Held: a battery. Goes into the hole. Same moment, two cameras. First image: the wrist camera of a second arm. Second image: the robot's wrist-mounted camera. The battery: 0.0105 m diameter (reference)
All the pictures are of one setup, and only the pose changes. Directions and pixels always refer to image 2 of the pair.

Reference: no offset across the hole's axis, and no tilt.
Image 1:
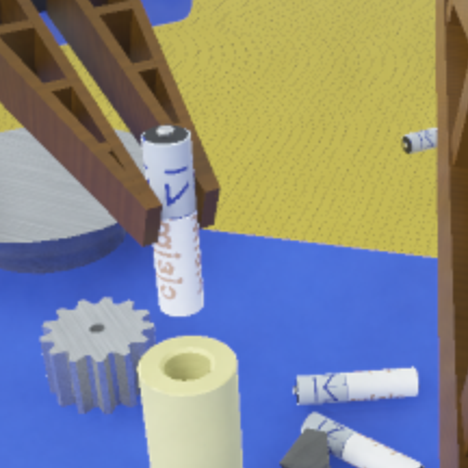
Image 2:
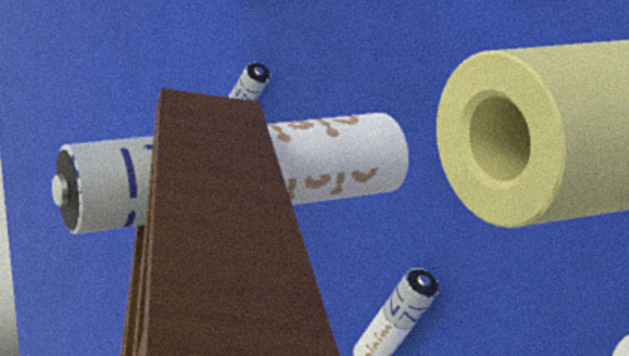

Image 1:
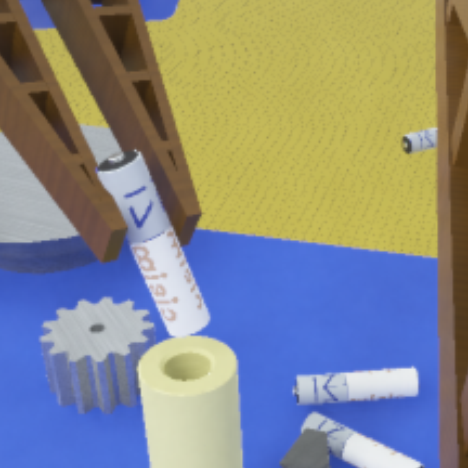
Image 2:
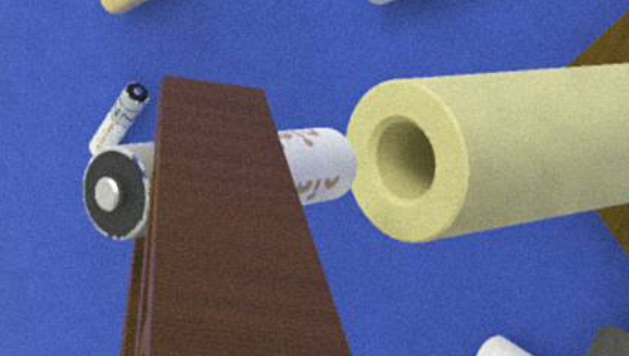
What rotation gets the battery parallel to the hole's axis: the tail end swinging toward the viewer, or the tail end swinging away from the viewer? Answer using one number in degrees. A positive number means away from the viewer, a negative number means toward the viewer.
+18

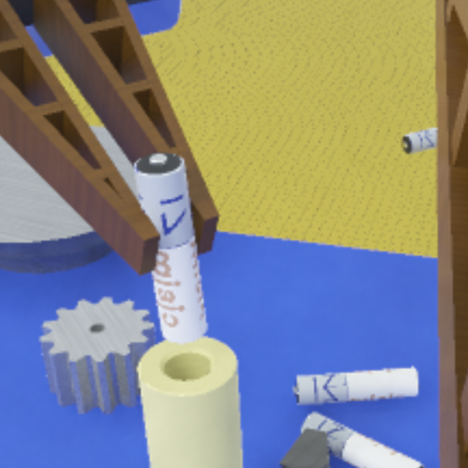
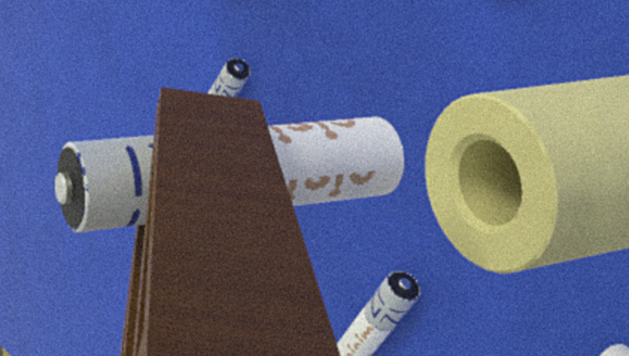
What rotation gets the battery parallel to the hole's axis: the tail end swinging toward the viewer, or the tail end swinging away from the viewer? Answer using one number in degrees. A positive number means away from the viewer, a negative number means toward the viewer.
+2

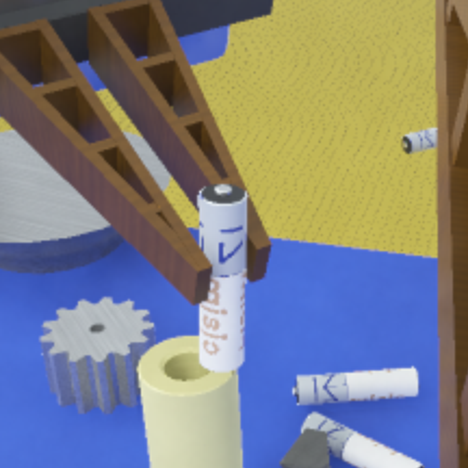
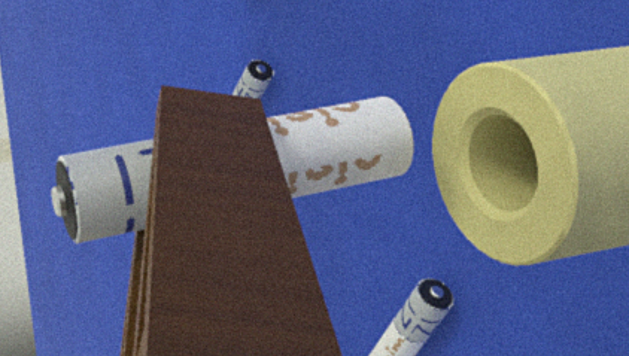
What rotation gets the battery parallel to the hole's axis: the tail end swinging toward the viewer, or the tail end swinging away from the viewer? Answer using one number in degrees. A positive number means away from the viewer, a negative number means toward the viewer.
-3

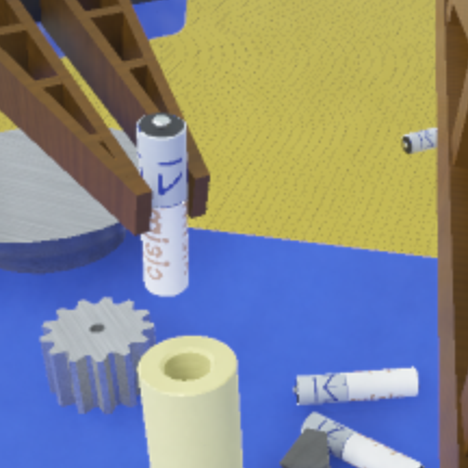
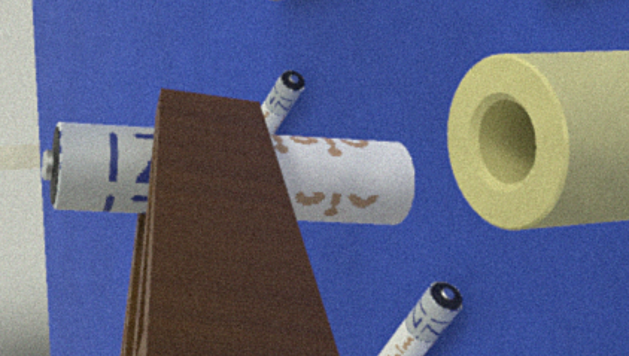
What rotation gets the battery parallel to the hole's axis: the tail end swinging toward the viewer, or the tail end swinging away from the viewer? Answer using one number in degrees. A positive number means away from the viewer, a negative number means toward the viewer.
-6
